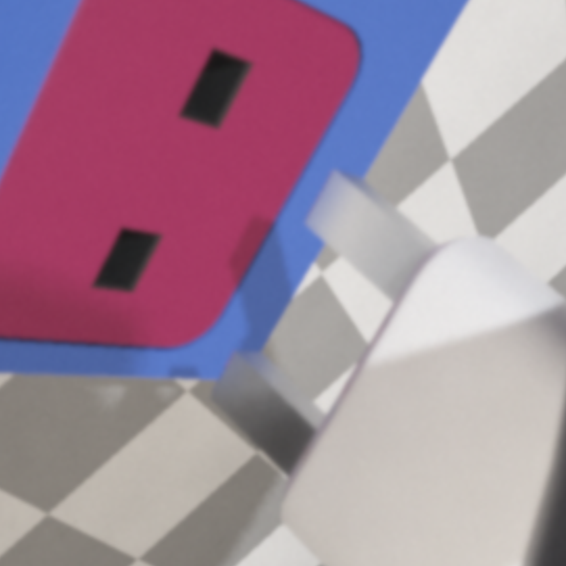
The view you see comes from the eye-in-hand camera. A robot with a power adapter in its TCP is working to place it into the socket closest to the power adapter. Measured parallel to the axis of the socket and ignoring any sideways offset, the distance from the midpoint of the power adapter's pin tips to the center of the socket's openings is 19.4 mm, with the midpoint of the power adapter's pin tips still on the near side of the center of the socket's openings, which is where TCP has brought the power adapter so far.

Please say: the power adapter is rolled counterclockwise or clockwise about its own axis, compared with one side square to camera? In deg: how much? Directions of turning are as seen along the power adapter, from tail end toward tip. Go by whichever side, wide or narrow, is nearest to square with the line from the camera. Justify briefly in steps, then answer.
Across its tip, its midline runs from [220, 395] to [344, 169]
Square to the camera, that would run from [185, 386] to [372, 189]
So it's rolled about 23° counterclockwise
So: Counterclockwise, 23°
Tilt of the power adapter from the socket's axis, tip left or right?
Left
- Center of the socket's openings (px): [170, 178]
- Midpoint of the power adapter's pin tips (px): [279, 287]
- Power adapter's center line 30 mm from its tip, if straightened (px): [469, 477]
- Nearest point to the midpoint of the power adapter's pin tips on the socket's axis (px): [278, 286]
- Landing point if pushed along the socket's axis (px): [170, 179]
